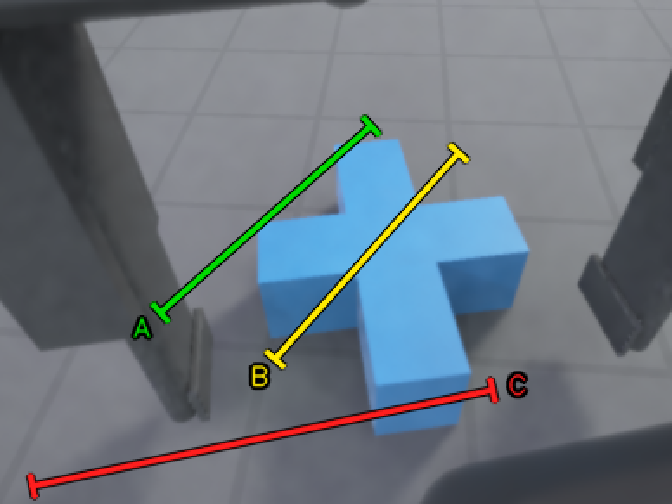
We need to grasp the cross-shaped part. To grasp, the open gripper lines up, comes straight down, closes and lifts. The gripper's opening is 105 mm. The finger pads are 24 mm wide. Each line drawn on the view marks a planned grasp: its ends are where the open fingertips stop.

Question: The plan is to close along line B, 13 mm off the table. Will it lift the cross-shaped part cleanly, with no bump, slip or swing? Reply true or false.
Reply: true
